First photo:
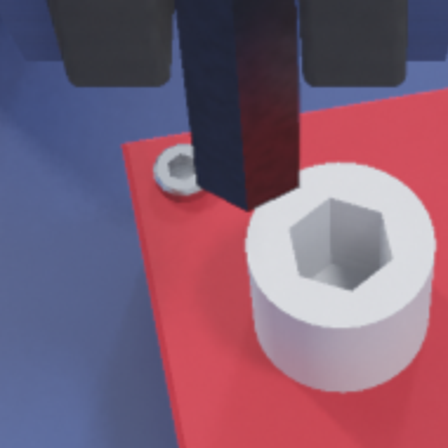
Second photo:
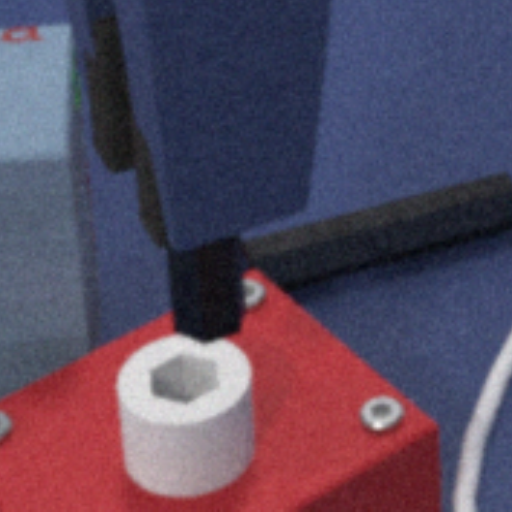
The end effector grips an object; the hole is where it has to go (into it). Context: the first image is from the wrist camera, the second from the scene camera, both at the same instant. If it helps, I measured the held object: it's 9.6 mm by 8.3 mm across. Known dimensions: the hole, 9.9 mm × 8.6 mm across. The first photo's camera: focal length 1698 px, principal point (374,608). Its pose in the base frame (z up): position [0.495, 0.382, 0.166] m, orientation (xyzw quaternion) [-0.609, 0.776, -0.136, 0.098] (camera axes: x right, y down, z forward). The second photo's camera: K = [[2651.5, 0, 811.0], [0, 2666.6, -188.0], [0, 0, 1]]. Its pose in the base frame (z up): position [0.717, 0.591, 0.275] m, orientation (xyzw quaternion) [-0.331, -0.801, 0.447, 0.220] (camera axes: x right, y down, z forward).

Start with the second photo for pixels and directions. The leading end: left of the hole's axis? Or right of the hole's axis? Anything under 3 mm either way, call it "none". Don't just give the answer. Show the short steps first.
Leading end at (210,323), hole at (184,378)
Gap along the axis ≈ 14.2 mm
Pushed straight in, it lands at (216,408)
Its miss has a component of 30.2 px right
Scale that way ≈ 8.01 px/mm
Offset = 30.2 / 8.01 = 3.8 mm
=> Right

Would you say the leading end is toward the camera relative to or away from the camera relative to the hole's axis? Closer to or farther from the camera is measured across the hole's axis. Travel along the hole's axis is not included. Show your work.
The second photo: leading end at (210,323), hole at (184,378)
The first photo: leading end at (249,165), hole at (340,244)
Let g be the gap along the axis, d the offset away from the second photo's camera, and s the offset to the right in the second photo
s ≈ 3.8 mm
In the second photo it looks 6.3 mm out along the axis: 0.75 g + 0.67 d = 6.3
In the first photo it looks -7.3 mm across the axis (right is positive): 0.94 d - 0.33 s = -7.3
Solving: g = 14.1 mm, d = -6.4 mm
=> Toward

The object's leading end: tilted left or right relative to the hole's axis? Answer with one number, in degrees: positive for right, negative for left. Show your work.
Leading end at (210,323)
10 mm back along its center line: (205,260)
If it were straight, that would be at (205,260)
The difference has a component of 0.6 px left
At about 8.34 px/mm, that's 0.6 / 8.34 = 0.1 mm
Its back end leans asin(0.1 / 10) = 1° that way, so its leading end points right
=> 1

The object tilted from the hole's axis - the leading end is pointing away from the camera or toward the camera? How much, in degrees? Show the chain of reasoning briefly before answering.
Leading end at (210,323)
10 mm back along its center line: (205,260)
If it were straight, that would be at (205,260)
The difference has a component of 0.7 px away from the camera
At about 5.24 px/mm, that's 0.7 / 5.24 = 0.1 mm
Its back end leans asin(0.1 / 10) = 1° that way, so its leading end points toward the camera
=> 1 deg toward

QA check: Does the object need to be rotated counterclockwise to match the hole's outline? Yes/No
Yes

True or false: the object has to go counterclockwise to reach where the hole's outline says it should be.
True.
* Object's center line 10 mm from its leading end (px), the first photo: (244,88)
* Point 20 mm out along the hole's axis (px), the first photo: (339,107)
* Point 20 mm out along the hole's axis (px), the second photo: (174,257)
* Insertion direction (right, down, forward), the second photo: [-0.06, 0.86, 0.50]
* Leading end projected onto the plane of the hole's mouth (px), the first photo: (258,258)

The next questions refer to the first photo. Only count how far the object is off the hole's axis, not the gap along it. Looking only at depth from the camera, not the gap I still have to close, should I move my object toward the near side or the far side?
Toward the far side.

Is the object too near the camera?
Yes
